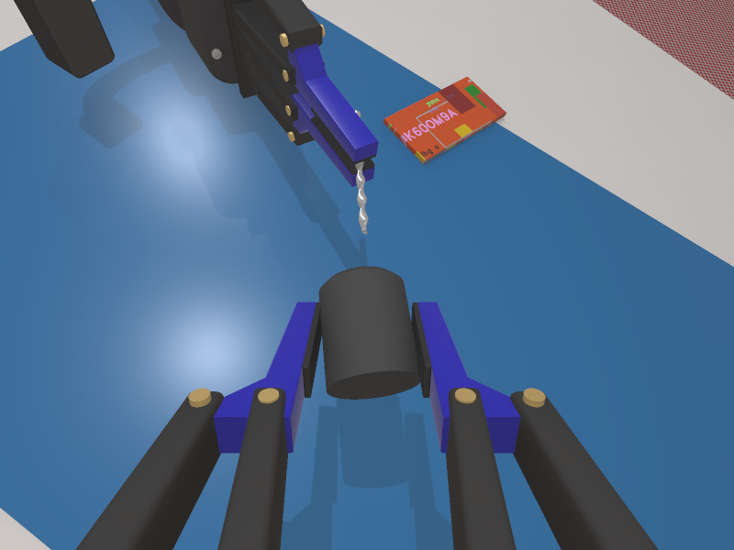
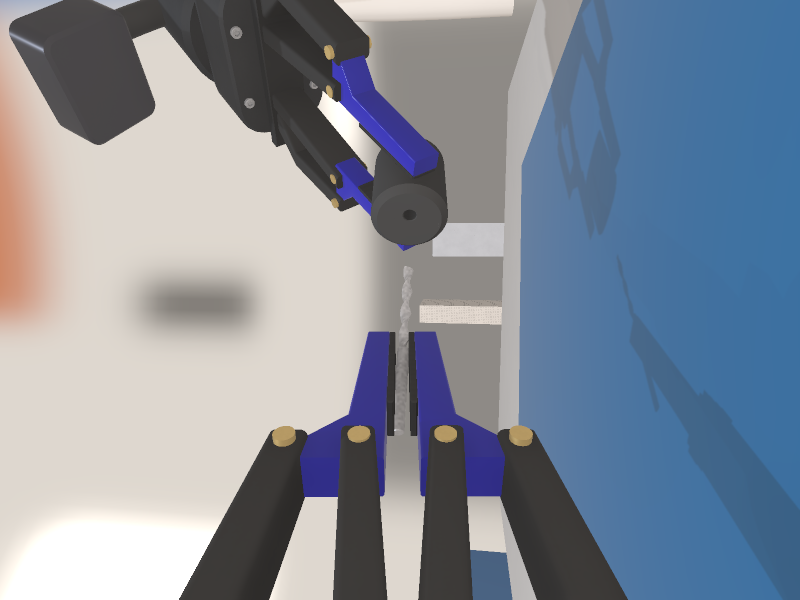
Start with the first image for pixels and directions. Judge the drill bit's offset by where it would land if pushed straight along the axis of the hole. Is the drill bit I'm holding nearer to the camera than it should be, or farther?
It's farther than it should be.
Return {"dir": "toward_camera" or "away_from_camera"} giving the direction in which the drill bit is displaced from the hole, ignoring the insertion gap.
{"dir": "away_from_camera"}
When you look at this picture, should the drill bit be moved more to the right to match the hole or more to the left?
left
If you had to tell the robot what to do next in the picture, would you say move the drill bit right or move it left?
I'd say move it left.
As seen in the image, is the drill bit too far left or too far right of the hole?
Too far right
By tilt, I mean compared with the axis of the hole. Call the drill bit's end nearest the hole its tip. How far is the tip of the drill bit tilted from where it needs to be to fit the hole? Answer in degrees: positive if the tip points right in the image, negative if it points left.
-4°
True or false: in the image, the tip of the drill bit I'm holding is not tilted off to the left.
False
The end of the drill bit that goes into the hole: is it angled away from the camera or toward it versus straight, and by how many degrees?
Away from the camera, 2°
